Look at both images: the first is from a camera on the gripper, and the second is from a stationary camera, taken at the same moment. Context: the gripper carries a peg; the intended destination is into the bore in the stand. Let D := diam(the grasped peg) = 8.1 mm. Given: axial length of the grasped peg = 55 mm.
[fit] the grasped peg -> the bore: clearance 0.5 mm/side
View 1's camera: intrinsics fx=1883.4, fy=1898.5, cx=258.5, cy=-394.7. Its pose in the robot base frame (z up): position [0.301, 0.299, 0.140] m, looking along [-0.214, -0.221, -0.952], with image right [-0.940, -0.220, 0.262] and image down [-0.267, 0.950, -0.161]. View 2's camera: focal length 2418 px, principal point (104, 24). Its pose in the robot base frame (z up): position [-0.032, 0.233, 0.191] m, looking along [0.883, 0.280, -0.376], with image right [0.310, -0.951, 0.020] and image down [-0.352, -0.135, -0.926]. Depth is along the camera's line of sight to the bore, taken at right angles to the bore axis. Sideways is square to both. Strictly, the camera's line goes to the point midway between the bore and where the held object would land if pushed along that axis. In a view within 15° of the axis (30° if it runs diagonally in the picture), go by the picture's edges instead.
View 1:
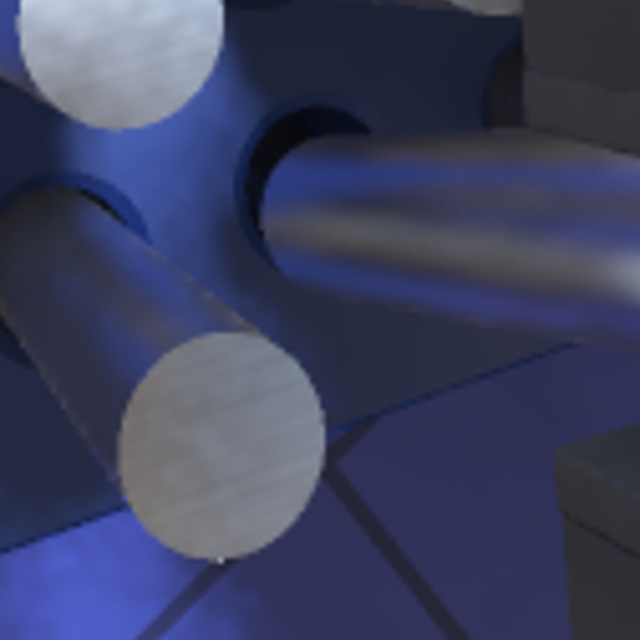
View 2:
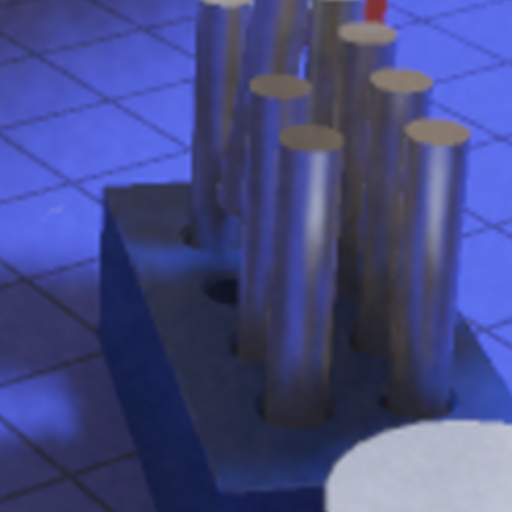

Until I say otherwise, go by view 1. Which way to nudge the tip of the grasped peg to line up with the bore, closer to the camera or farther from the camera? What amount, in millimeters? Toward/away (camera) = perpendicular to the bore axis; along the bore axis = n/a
farther, 3 mm
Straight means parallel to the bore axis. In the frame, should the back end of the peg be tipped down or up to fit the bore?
down
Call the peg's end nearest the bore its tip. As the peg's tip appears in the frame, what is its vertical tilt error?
Tip tilted down
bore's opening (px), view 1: (322, 186)
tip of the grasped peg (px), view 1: (333, 215)
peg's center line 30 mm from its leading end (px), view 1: (596, 233)
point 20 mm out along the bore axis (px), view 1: (439, 238)
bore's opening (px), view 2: (240, 288)
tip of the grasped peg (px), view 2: (245, 204)
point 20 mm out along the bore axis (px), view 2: (246, 160)
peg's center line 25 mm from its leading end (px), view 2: (273, 46)
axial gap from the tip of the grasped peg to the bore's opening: 12 mm
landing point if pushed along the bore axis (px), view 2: (241, 278)
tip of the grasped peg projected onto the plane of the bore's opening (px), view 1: (274, 186)
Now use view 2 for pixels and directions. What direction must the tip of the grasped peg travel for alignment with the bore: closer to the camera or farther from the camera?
closer
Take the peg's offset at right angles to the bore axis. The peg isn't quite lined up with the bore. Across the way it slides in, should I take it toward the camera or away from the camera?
toward
